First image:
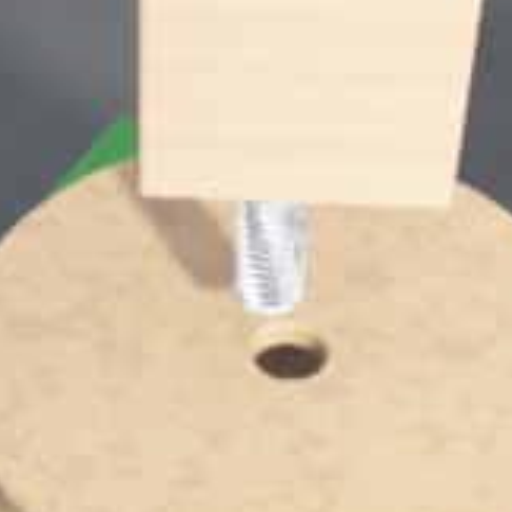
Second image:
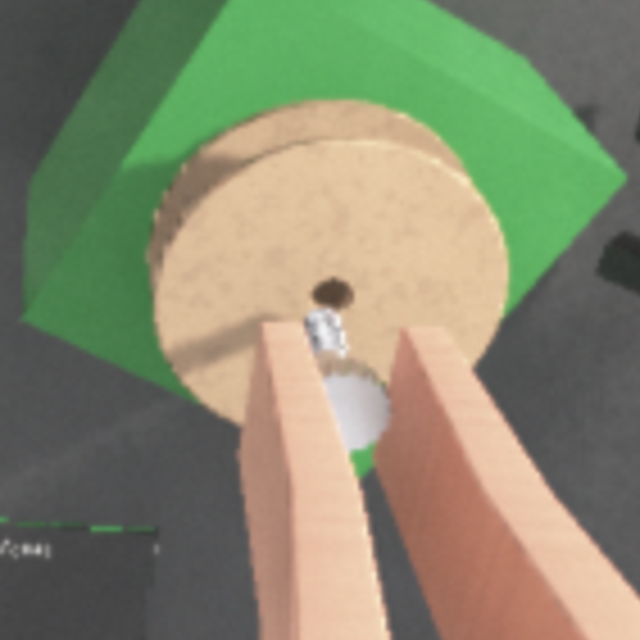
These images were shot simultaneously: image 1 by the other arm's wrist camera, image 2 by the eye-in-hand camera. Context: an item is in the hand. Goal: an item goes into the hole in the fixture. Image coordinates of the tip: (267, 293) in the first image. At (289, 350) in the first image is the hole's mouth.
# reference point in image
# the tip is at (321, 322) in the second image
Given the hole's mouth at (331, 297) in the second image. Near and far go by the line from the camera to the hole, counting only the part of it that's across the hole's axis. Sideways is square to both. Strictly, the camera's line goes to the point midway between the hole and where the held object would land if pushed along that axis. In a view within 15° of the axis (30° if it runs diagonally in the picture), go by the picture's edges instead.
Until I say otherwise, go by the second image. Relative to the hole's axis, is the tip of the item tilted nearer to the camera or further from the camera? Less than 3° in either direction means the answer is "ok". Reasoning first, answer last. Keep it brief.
If it were straight, the item would be seen about 34° from end-on
It's seen about 33° from end-on
Its rear end leans 34 - 33 = 1° nearer to the camera, so its tip points further from the camera
Answer: ok
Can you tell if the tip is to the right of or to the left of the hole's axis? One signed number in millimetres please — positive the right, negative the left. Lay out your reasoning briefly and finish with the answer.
Tip at (321, 322), hole at (331, 297)
Gap along the axis ≈ 3.9 mm
Pushed straight in, it lands at (316, 307)
Its miss has a component of 17.5 px to the left
Scale that way ≈ 7.47 px/mm
Offset = 17.5 / 7.47 = 2.3 mm
Answer: -2.3
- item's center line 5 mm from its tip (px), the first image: (270, 239)
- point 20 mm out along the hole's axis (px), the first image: (304, 138)
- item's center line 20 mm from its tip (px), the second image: (340, 411)
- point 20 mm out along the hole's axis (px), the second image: (360, 381)
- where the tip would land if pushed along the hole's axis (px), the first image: (265, 332)
